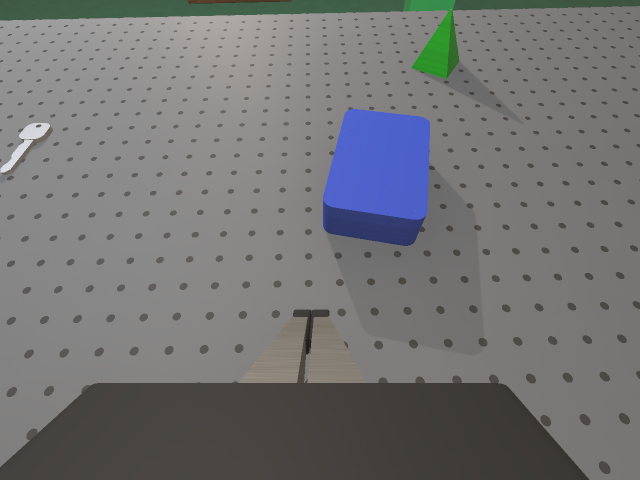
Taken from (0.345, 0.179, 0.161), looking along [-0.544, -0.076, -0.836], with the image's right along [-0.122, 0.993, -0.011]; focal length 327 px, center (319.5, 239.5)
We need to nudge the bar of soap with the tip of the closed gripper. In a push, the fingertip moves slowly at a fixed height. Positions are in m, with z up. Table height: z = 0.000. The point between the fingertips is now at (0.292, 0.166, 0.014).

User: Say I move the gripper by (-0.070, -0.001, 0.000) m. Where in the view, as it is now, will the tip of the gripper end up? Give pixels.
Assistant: (326, 201)

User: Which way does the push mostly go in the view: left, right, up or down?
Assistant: up

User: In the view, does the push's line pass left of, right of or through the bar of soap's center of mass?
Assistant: Left of it

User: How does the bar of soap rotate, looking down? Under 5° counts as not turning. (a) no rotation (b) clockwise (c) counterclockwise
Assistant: b
